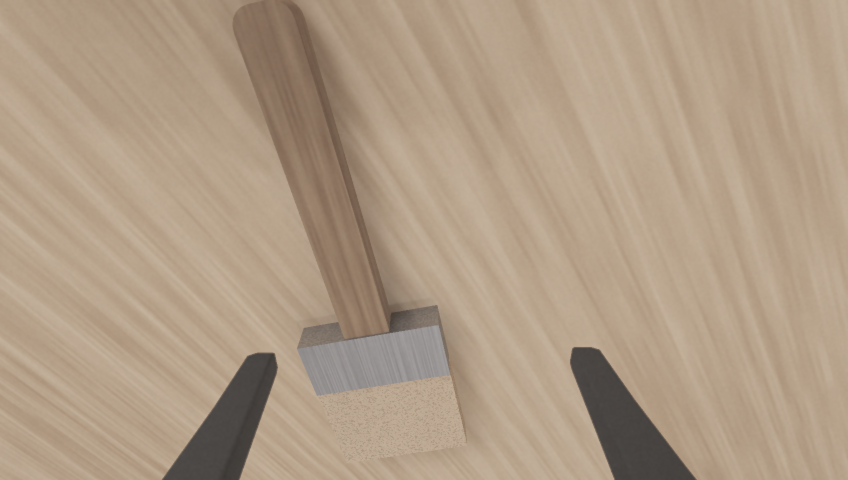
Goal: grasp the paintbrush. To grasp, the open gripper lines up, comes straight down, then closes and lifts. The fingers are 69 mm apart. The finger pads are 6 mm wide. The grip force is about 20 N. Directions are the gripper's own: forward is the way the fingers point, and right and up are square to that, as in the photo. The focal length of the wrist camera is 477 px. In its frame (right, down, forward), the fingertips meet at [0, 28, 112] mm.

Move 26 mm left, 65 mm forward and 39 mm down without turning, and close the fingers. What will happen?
It's held firmly, and lifts cleanly.
